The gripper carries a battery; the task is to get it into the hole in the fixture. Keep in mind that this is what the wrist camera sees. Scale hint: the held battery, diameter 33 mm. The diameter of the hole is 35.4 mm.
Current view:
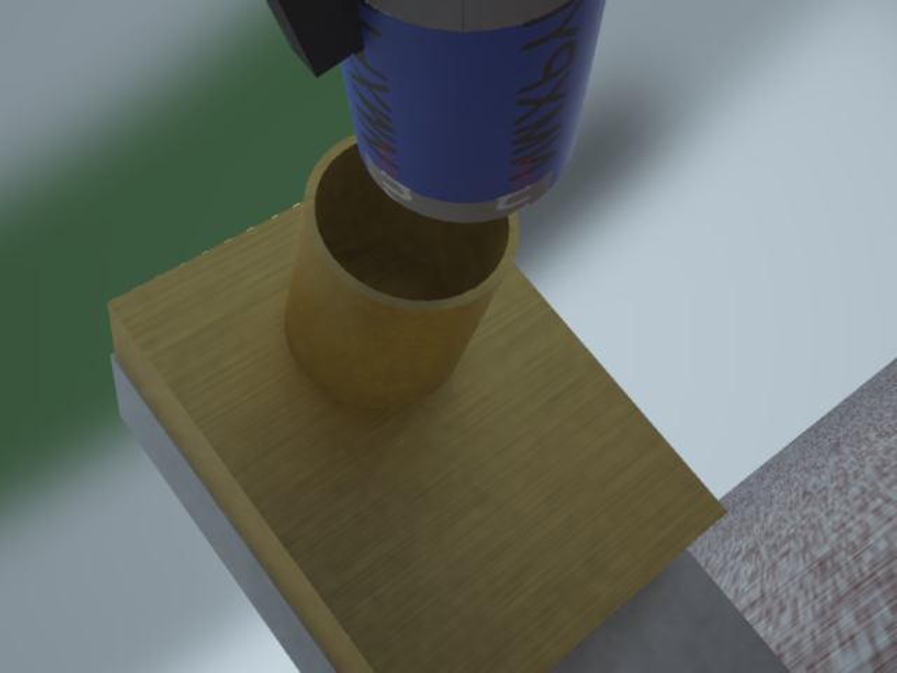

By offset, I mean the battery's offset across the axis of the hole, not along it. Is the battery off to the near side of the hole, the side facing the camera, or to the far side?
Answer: near
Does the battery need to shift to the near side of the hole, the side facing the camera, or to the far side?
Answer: far
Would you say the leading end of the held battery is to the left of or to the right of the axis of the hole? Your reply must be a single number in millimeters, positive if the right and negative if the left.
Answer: 3.0
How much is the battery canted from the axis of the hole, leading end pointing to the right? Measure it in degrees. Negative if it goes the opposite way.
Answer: 10
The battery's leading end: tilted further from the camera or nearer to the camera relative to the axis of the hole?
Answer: further
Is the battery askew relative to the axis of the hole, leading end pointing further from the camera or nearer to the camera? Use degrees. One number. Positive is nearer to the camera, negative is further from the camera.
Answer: -13
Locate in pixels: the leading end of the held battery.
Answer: (466, 122)
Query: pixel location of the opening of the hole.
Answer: (413, 214)
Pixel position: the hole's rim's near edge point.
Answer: (384, 293)
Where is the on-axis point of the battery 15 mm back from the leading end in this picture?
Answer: (466, 65)
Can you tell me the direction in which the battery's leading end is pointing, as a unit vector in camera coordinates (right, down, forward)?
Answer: [0.01, 0.31, 0.95]
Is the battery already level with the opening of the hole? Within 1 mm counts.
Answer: no
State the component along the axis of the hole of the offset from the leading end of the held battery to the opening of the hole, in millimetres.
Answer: 31.7
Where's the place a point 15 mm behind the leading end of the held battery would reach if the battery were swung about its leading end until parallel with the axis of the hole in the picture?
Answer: (492, 52)
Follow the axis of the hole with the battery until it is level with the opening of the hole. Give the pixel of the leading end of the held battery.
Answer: (423, 236)
